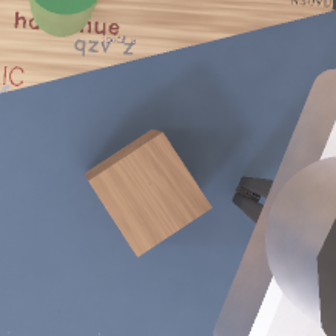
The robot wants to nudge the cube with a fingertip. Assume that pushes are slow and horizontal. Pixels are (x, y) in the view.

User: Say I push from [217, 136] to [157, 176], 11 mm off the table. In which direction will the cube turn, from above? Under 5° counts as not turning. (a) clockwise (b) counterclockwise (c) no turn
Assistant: c
